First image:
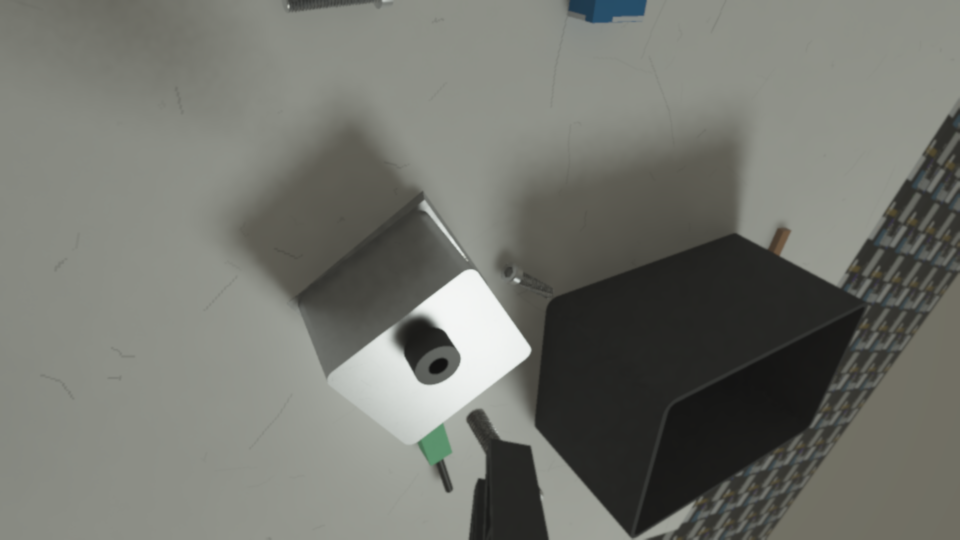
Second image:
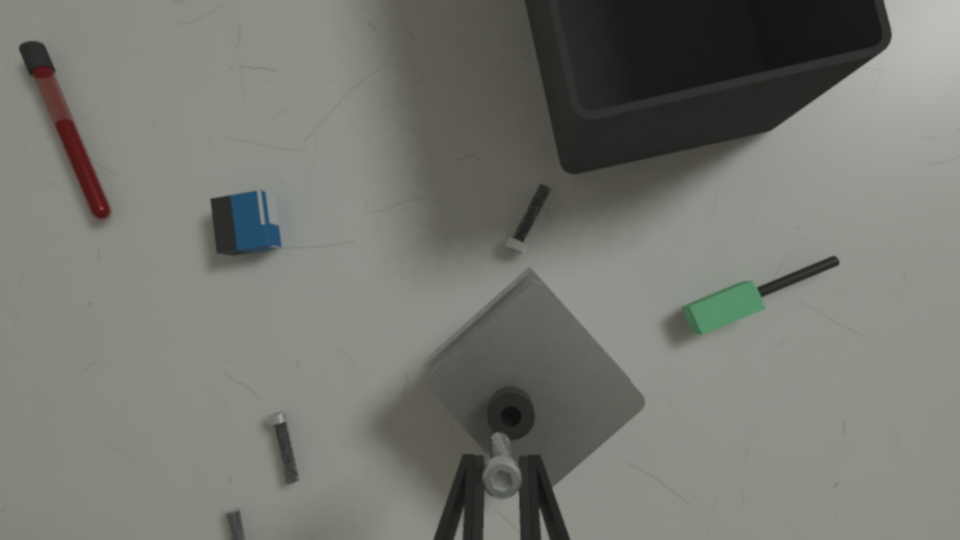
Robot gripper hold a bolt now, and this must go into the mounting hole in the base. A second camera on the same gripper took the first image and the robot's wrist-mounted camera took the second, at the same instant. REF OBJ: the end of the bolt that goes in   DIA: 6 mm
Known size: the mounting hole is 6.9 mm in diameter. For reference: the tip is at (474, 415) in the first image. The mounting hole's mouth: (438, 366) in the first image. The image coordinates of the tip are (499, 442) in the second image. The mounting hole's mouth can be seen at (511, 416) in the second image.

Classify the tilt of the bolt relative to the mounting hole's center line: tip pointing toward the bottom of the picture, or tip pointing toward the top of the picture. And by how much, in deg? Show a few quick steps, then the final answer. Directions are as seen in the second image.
Tip at (499, 442)
30 mm back along its center line: (502, 480)
If it were straight, that would be at (498, 481)
The difference has a component of 0.3 px toward the top of the picture
At about 4.19 px/mm, that's 0.3 / 4.19 = 0.1 mm
Its rear end leans asin(0.1 / 30) = 0° that way
Answer: 0°
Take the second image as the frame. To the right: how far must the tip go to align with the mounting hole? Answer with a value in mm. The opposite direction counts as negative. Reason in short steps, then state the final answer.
Tip at (499, 442), mounting hole at (511, 416)
Gap along the axis ≈ 25.5 mm
Pushed straight in, it lands at (499, 418)
Its miss has a component of 11.7 px to the left
Scale that way ≈ 3.02 px/mm
Offset = 11.7 / 3.02 = 3.9 mm
Answer: 3.9
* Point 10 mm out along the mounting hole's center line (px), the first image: (451, 387)
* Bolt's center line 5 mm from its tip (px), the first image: (482, 428)
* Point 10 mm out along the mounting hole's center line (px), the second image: (511, 424)
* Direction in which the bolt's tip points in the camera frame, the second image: [0.01, -0.01, 1.00]
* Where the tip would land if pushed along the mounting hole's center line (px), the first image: (438, 357)
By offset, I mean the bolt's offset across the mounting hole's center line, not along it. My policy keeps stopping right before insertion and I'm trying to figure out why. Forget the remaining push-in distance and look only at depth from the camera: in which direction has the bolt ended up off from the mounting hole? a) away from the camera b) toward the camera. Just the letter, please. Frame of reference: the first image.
b
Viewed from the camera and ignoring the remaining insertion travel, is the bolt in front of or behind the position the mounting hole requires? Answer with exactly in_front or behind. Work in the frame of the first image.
in_front
